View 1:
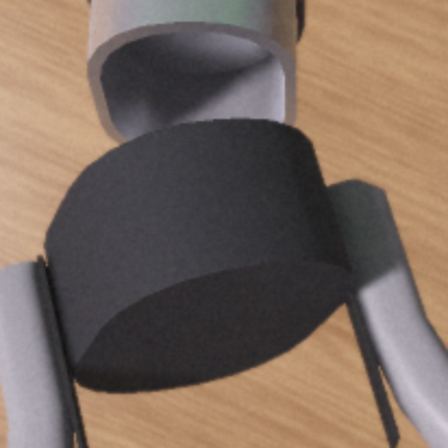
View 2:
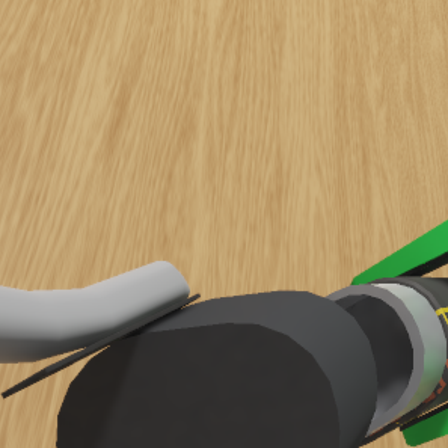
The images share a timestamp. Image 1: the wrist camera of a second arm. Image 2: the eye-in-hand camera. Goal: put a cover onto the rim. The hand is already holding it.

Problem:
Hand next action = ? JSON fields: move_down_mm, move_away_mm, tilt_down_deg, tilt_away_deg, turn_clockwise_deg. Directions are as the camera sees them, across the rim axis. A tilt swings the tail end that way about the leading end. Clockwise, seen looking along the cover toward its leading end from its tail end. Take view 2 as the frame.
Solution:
{"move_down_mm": 0.5, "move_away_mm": -7.8, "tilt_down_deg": -15, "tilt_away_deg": 2, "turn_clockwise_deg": -24}
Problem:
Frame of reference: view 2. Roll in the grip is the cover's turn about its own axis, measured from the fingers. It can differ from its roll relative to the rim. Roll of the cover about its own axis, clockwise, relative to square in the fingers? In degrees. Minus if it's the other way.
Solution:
24
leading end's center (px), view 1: (175, 200)
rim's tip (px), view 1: (194, 98)
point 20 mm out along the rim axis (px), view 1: (191, 261)
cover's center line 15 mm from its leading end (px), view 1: (207, 319)
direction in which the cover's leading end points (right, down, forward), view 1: [-0.23, -0.90, 0.36]
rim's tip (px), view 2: (334, 370)
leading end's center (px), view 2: (258, 387)
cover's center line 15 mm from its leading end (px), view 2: (206, 431)
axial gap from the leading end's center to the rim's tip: 9.1 mm
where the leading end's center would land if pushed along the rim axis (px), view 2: (288, 379)
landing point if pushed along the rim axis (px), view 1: (177, 131)
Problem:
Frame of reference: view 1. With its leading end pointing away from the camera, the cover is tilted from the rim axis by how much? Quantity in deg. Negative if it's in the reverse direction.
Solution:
0
